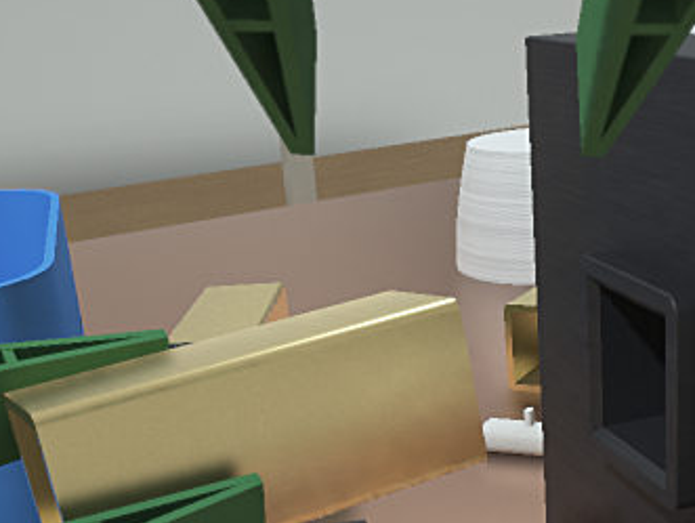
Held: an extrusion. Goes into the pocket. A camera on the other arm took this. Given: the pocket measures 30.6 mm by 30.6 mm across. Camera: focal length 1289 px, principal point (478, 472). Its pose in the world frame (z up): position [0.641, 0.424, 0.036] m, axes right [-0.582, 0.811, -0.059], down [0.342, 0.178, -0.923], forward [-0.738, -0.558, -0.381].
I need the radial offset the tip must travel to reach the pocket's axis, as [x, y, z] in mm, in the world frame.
[-0.3, -0.4, -7.6]
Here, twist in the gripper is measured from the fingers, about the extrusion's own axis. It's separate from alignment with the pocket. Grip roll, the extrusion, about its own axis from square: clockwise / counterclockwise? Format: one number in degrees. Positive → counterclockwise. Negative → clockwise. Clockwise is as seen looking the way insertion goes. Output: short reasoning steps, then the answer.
Across its tip, its midline runs from (419, 293) to (451, 450)
Square in the fingers, that would run from (439, 306) to (431, 434)
So it's rolled about 30° counterclockwise
Answer: 30
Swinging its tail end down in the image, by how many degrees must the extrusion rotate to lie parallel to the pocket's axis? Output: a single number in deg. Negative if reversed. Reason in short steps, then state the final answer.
Tip at (435, 373)
50 mm back along its center line: (176, 451)
If it were straight, that would be at (161, 418)
The difference has a component of 34.8 px down in the image
At about 5.86 px/mm, that's 34.8 / 5.86 = 5.9 mm
Its tail end leans asin(5.9 / 50) = 7° that way, so its tip points up in the image
Answer: -7
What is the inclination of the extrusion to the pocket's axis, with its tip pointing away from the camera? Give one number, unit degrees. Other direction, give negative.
9
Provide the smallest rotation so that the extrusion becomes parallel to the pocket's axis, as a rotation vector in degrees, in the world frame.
[-2, -3, -10]
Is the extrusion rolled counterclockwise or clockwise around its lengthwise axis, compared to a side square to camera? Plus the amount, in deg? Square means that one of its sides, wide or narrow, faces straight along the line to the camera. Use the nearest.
Clockwise, 13°
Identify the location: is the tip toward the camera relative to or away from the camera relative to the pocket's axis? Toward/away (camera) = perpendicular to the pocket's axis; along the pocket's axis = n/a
Toward
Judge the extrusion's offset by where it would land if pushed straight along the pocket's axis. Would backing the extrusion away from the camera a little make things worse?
No
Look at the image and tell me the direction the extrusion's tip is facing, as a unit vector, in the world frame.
[-0.91, 0.41, 0.06]
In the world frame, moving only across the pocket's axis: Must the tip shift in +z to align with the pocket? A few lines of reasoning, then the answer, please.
Move down in the image ≈ 7.0 mm, along [0.19, 0.27, -0.94]
Move away from the camera ≈ 3.0 mm, along [-0.54, -0.77, -0.33]
z: 7.0 × -0.94 + 3.0 × -0.33 = -7.6 mm
Answer: No
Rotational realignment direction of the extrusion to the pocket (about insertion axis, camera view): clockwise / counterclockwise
clockwise
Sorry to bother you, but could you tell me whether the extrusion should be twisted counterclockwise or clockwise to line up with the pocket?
Clockwise
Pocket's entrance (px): (624, 379)
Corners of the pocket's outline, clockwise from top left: (590, 285), (660, 322), (660, 477), (594, 427)
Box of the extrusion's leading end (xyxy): [385, 290, 489, 463]
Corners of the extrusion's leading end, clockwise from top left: (385, 290), (457, 298), (489, 463), (416, 438)
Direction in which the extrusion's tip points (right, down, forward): [0.86, -0.30, 0.42]
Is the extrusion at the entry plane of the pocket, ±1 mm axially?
No
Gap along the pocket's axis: 38.6 mm
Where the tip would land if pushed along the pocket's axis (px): (625, 342)
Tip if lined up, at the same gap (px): (437, 411)
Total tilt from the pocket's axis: 11°
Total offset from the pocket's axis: 7.6 mm
